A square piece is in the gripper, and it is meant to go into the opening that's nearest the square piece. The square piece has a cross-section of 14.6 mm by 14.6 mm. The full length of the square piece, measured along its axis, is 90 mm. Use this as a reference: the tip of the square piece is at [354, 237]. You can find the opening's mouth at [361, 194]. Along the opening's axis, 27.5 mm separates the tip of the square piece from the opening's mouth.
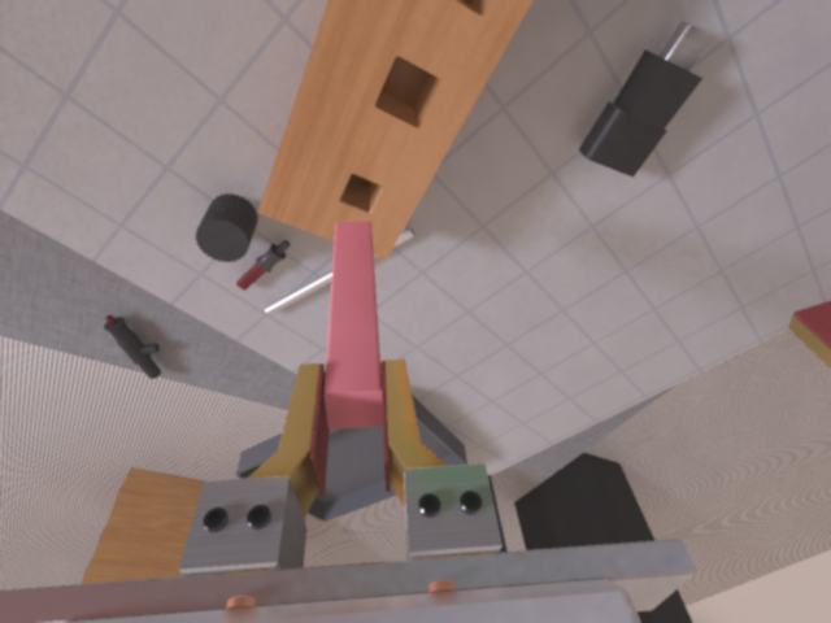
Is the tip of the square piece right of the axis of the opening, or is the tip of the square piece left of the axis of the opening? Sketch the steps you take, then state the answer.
Tip at [354, 237], opening at [361, 194]
Gap along the axis ≈ 27.5 mm
Pushed straight in, it lands at [355, 205]
Its miss has a component of 5.4 px left
Scale that way ≈ 2.21 px/mm
Offset = 5.4 / 2.21 = 2.4 mm
Answer: left
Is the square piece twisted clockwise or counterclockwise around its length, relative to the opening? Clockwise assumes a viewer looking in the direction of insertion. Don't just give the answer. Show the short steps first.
Across its tip, its midline runs from [336, 237] to [371, 237]
Matched to the opening, that would run from [337, 231] to [370, 243]
So it's rolled about 25° counterclockwise
Answer: counterclockwise
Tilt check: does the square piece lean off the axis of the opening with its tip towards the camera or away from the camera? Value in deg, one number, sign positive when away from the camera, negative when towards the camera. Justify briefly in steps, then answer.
If it were straight, the square piece would be seen about 33° from end-on
It's seen about 30° from end-on
Its back end leans 33 - 30 = 3° towards the camera, so its tip points away from the camera
Answer: 3
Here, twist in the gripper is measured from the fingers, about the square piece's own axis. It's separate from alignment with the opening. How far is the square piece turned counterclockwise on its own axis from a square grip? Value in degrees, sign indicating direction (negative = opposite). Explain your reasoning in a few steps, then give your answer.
Across its tip, its midline runs from [336, 237] to [371, 237]
Square in the fingers, that would run from [336, 238] to [371, 236]
So it's rolled about 2° clockwise
Answer: -2
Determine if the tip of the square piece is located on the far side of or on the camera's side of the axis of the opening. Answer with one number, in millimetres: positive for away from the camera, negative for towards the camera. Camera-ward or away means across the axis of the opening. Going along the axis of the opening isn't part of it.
5.7
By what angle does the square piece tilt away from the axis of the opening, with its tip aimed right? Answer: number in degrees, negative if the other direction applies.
-1
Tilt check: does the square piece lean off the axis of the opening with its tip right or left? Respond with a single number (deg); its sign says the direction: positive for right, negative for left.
-1
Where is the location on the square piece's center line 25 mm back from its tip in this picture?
[354, 270]
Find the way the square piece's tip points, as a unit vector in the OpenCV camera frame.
[-0.10, -0.61, 0.78]
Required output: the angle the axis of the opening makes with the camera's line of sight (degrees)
27
